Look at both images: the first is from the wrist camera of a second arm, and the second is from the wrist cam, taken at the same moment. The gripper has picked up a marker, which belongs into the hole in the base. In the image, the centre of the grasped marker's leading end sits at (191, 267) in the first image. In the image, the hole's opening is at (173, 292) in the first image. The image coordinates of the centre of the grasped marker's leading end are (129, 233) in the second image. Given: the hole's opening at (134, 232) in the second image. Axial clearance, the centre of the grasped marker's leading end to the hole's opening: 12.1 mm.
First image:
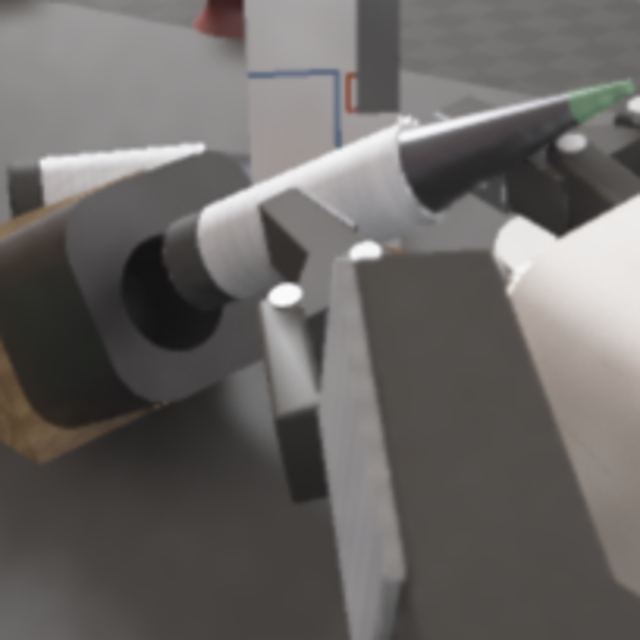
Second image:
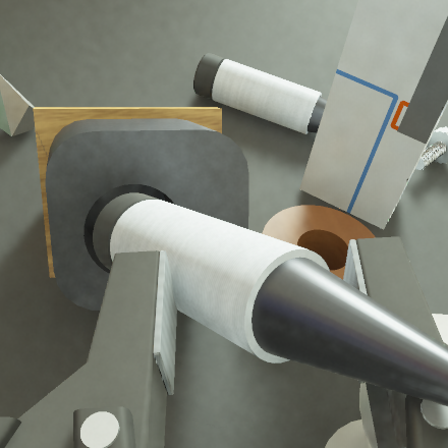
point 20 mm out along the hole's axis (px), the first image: (230, 270)
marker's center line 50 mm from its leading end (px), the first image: (418, 173)
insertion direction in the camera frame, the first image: [-0.50, 0.20, 0.84]
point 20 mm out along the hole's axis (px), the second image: (146, 257)
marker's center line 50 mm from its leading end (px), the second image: (287, 305)
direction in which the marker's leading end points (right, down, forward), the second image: [-0.63, -0.24, 0.73]
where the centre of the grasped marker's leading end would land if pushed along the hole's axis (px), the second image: (124, 219)
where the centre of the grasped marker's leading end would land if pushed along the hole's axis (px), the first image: (157, 280)
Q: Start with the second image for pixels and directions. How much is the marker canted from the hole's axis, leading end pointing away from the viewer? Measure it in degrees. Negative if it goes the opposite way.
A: -8
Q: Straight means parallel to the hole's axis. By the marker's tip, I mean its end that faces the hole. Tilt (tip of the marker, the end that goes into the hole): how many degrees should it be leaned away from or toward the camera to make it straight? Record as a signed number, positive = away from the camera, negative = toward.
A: 8°
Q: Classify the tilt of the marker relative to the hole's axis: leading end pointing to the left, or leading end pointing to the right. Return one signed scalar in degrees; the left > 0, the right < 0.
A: 20
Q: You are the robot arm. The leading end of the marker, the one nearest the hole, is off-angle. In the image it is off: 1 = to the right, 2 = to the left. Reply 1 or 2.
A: 2
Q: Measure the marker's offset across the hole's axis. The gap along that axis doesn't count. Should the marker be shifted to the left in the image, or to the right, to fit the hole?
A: It should be shifted to the right.
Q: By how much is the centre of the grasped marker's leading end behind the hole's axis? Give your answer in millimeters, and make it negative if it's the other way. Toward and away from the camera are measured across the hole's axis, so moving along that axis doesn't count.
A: -3.9
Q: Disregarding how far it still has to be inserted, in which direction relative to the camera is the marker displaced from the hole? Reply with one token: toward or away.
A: toward
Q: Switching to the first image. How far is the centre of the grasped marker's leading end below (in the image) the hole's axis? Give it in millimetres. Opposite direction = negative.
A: -3.2
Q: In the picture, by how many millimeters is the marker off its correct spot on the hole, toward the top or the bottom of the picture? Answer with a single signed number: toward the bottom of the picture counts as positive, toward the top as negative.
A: -3.2 mm
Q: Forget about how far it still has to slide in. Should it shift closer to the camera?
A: No
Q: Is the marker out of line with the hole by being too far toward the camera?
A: Yes
